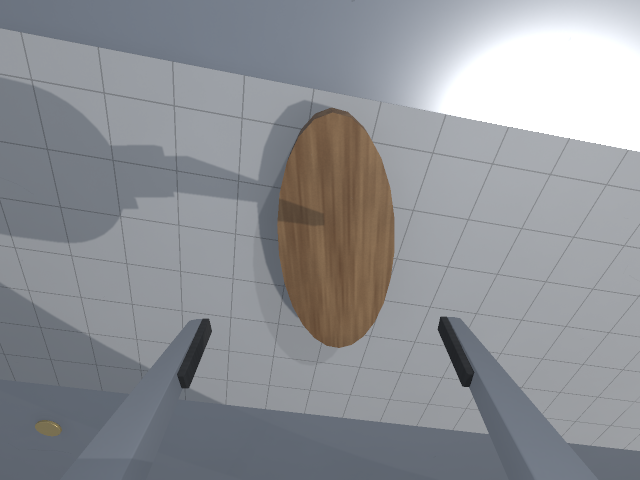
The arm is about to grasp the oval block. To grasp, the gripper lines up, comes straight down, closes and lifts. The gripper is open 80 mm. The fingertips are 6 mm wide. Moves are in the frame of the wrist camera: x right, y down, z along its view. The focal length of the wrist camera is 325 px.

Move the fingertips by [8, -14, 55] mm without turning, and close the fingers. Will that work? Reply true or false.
false

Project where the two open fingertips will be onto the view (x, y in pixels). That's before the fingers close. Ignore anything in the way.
[261, 269] and [414, 268]

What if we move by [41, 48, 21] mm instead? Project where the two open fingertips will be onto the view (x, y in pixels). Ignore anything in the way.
[324, 426] and [517, 425]

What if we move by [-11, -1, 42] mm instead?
[217, 299] and [383, 297]

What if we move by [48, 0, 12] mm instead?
[345, 316] and [552, 314]

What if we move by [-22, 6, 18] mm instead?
[172, 327] and [368, 326]

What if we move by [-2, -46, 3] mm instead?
[208, 196] and [430, 193]

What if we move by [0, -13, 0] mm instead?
[211, 288] and [438, 286]

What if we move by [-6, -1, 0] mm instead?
[195, 320] and [422, 318]
